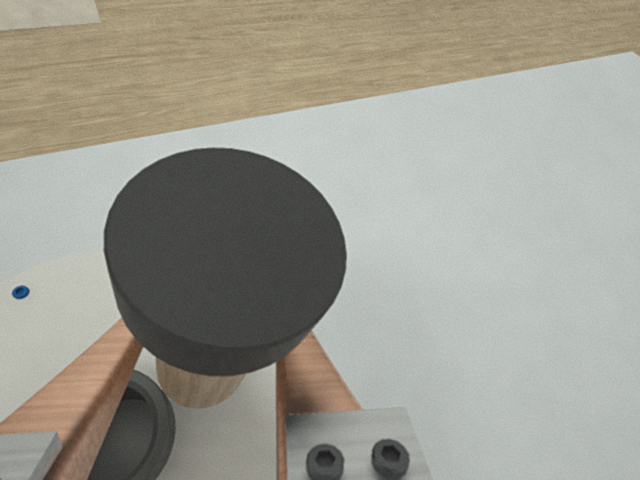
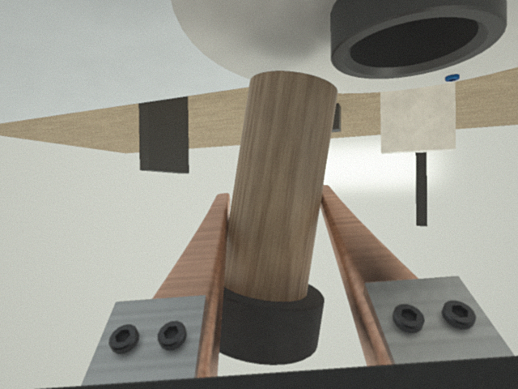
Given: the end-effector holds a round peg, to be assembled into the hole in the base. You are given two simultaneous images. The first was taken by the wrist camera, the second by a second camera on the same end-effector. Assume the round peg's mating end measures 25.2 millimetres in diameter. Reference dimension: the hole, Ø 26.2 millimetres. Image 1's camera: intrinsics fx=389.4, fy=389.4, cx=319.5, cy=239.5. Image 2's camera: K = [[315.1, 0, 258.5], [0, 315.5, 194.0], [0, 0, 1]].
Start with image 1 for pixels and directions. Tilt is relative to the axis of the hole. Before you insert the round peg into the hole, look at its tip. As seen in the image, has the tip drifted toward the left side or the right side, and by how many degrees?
The left side, 9 degrees

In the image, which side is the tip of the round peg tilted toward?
Left

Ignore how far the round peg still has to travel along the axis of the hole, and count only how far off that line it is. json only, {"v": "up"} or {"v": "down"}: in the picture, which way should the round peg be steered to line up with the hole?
{"v": "down"}

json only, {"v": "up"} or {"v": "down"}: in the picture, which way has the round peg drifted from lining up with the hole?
{"v": "up"}

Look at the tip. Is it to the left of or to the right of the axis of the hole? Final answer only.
right

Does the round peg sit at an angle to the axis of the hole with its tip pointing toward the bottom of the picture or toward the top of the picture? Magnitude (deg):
down, 1°
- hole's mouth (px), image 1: (98, 434)
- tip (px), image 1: (202, 362)
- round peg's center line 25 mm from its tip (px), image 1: (210, 334)
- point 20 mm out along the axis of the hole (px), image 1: (69, 423)
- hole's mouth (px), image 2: (409, 52)
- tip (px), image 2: (293, 88)
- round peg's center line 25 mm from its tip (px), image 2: (280, 175)
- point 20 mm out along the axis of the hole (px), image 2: (410, 139)
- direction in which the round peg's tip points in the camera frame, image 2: [0.15, -0.99, -0.01]
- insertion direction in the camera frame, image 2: [-0.01, -1.00, -0.01]
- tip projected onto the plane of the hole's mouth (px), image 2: (293, 80)
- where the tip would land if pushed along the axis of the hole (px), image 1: (203, 364)

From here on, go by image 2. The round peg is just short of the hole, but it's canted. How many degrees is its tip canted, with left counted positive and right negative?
-9°
